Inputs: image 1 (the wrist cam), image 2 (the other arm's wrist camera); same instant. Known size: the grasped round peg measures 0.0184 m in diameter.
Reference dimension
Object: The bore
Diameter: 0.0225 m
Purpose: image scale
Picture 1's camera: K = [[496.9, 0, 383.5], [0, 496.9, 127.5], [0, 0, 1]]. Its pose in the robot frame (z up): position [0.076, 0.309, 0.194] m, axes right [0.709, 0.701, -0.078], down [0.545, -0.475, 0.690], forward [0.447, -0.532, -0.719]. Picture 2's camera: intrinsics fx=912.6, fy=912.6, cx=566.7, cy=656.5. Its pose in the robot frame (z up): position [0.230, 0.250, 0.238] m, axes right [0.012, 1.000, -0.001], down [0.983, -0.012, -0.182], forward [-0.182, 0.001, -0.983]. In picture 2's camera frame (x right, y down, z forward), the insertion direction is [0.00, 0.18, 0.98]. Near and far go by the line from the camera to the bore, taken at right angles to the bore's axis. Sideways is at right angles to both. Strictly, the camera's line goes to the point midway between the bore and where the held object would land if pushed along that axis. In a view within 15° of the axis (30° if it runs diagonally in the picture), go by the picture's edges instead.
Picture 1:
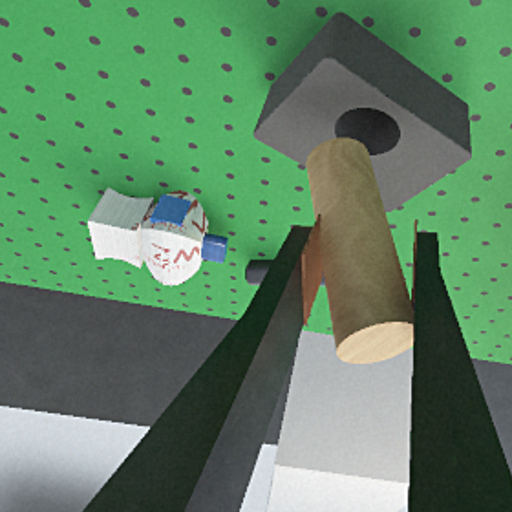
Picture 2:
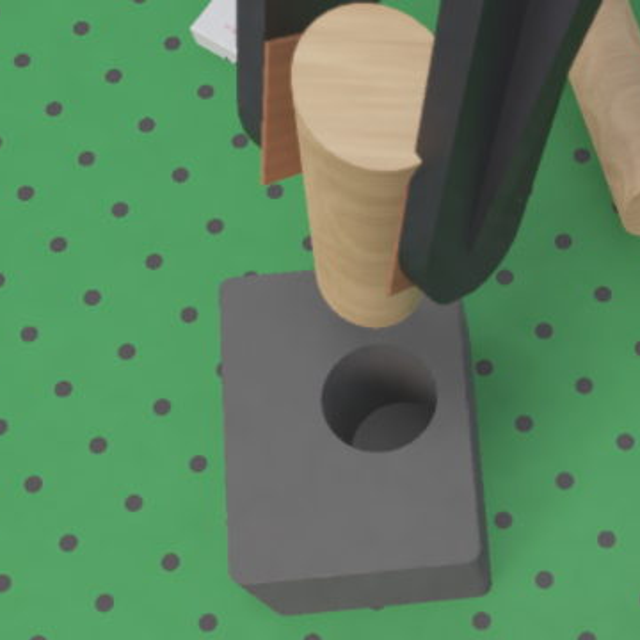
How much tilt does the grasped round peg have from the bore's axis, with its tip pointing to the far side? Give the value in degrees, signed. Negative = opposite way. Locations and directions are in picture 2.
16
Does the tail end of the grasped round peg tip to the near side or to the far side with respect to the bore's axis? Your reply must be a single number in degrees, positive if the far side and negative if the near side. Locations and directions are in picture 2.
-16
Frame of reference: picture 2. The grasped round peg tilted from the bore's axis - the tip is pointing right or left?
left
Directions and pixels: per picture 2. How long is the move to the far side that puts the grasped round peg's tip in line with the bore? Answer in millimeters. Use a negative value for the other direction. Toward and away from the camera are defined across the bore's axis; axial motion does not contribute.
-9.6
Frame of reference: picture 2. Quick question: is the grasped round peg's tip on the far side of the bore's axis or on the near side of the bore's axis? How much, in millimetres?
9.6 mm to the far side
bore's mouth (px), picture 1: (367, 132)
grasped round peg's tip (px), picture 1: (337, 160)
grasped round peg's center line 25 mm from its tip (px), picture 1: (353, 230)
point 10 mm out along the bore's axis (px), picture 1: (364, 154)
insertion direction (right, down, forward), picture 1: [0.08, -0.69, 0.72]
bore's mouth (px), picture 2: (379, 397)
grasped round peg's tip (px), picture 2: (371, 273)
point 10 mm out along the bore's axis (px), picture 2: (368, 372)
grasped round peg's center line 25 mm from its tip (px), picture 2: (373, 207)
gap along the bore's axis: 22.8 mm
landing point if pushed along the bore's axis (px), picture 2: (396, 342)
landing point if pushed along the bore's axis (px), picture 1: (348, 109)
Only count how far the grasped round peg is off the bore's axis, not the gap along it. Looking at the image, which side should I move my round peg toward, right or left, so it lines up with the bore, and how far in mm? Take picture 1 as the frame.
Right, 7.6 mm
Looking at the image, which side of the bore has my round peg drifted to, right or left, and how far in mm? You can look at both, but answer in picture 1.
Left, 7.6 mm
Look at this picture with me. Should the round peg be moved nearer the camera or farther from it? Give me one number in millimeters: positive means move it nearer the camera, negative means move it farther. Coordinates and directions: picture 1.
-9.1 mm
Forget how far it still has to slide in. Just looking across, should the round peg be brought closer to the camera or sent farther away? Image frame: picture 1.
farther away
